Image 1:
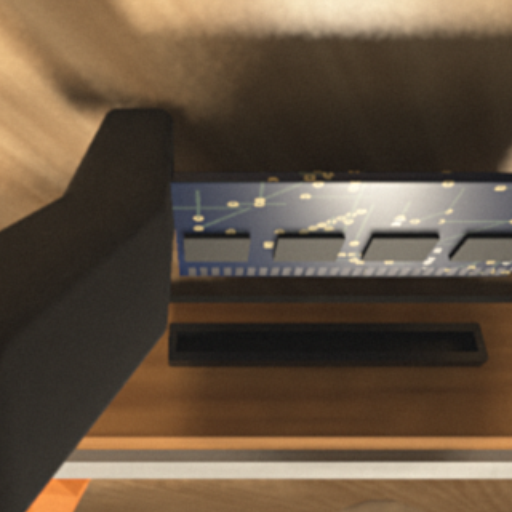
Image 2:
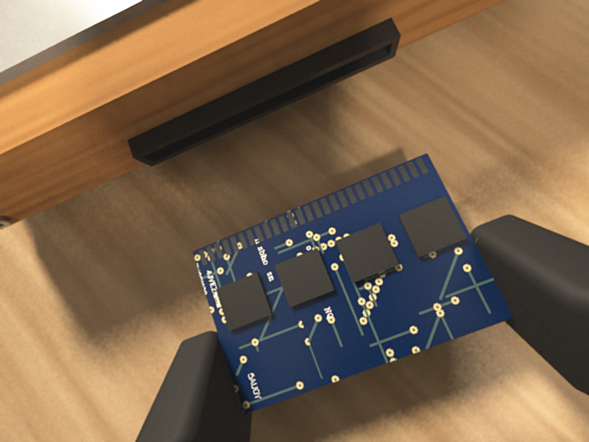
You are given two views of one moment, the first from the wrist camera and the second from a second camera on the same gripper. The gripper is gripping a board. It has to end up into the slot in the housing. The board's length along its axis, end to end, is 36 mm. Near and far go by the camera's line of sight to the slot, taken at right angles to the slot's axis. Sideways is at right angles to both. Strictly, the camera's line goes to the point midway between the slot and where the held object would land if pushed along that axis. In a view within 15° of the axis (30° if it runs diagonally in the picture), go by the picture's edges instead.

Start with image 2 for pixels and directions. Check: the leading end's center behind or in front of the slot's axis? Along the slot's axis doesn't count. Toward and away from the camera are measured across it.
Behind

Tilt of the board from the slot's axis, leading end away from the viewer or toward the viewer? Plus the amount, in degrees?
2.2 degrees away

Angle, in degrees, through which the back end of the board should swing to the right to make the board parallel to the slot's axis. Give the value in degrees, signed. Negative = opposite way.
0.0
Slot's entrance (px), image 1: (326, 341)
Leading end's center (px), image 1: (342, 271)
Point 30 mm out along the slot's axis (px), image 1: (353, 285)
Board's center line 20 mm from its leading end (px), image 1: (364, 225)
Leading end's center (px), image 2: (305, 204)
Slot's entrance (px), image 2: (264, 106)
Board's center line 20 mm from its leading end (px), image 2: (341, 290)
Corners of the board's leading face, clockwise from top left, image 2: (195, 250), (423, 154), (421, 156), (198, 250)
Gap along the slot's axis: 23 mm
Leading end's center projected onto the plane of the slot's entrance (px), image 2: (269, 116)
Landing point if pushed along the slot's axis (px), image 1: (323, 314)
